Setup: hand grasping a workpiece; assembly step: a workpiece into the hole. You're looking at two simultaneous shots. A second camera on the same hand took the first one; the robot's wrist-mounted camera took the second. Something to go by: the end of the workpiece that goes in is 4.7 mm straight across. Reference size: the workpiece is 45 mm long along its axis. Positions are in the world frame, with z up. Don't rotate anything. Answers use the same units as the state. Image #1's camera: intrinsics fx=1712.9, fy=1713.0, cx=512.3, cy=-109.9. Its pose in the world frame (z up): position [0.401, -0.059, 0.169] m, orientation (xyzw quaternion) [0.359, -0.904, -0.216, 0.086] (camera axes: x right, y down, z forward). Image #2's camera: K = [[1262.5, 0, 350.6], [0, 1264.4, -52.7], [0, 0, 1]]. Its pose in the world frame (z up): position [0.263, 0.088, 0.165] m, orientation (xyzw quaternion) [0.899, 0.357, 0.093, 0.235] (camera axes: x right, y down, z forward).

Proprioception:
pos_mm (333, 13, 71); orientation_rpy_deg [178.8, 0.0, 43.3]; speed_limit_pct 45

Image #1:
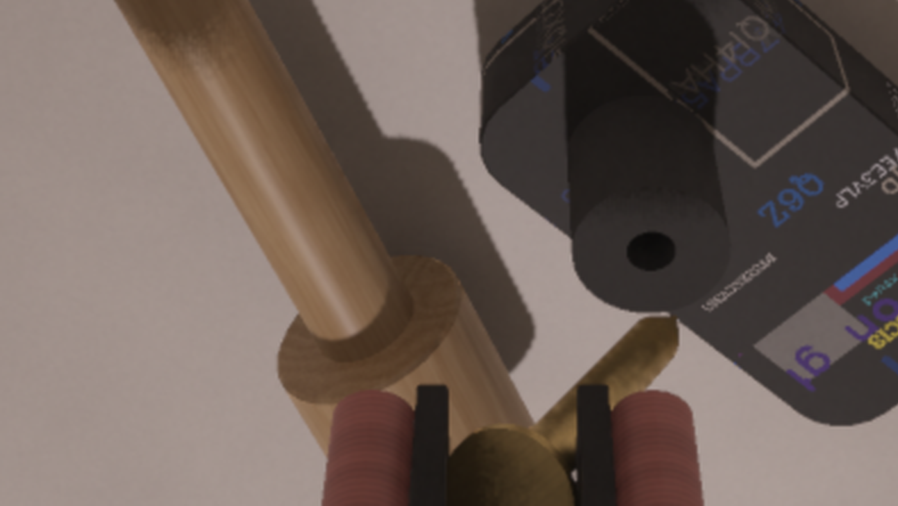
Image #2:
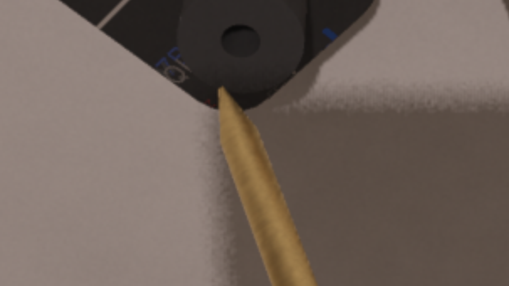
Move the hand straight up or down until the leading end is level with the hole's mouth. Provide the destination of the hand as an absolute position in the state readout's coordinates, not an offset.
(333, 13, 61)
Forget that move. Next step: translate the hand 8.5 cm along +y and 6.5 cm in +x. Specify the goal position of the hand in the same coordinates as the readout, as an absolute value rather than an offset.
(398, 98, 71)
